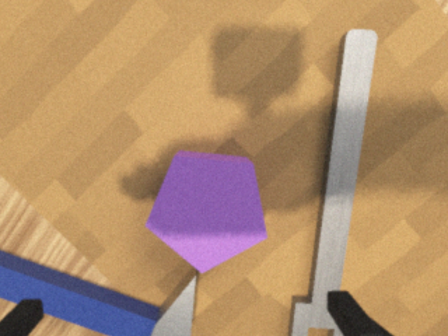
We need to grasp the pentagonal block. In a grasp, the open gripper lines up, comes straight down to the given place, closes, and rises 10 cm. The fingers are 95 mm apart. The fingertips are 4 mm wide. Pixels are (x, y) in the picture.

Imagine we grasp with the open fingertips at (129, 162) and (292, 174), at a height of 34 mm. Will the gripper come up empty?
No.
